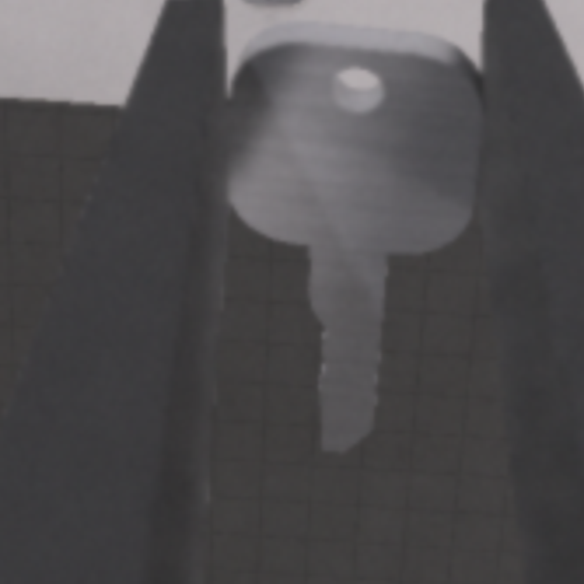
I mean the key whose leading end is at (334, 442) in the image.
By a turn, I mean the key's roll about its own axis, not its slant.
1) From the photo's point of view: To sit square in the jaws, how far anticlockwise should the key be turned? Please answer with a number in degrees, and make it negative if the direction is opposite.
+7

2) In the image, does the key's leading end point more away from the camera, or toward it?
Away
